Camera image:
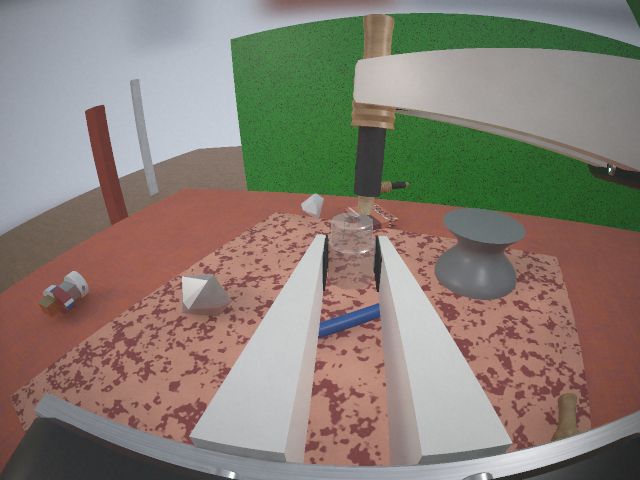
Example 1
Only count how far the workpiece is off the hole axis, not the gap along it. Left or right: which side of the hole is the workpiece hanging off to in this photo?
right
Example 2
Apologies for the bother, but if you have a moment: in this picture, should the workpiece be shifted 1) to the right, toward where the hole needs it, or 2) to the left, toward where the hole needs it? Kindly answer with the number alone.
2
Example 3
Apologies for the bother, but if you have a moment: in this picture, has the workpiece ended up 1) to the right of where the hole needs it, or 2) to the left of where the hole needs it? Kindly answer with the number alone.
1
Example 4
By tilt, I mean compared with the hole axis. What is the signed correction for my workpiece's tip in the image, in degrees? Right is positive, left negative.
3°
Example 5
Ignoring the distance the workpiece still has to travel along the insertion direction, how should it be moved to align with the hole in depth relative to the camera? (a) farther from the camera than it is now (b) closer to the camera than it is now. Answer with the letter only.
b
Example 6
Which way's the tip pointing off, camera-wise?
Toward the camera.
